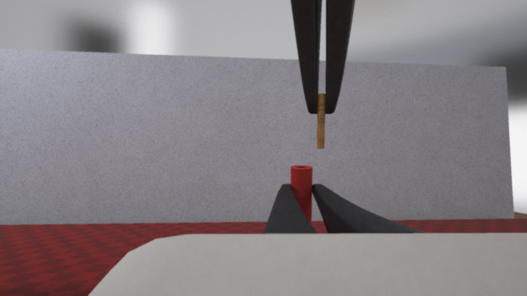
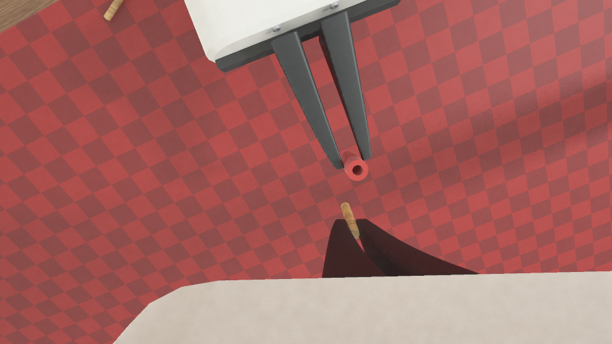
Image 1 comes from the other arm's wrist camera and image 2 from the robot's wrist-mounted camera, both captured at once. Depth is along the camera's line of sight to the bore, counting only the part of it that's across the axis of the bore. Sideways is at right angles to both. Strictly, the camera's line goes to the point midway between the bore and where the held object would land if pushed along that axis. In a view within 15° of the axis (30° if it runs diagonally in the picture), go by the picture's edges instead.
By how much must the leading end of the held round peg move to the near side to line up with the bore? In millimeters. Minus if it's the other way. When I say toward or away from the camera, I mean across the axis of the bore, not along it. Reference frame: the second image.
13

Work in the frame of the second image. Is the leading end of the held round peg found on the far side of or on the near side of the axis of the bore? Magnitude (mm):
far side, 13 mm

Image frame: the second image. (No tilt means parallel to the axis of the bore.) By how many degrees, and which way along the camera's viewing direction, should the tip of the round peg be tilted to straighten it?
2° away from the camera

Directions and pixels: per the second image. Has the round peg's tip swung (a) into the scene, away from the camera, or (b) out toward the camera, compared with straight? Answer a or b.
b
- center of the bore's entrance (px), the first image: [301, 167]
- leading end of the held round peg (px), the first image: [320, 148]
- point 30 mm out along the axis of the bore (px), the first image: [302, 117]
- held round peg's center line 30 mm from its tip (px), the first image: [321, 102]
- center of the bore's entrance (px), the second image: [357, 170]
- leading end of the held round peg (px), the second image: [345, 206]
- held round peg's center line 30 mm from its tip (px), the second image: [353, 229]
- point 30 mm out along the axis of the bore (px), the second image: [367, 183]
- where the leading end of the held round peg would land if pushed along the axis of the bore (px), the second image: [343, 201]
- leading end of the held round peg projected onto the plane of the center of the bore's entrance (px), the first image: [320, 162]

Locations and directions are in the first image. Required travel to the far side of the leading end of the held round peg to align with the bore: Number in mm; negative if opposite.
-18

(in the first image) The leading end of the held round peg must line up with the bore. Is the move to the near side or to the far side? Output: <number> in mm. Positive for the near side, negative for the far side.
18
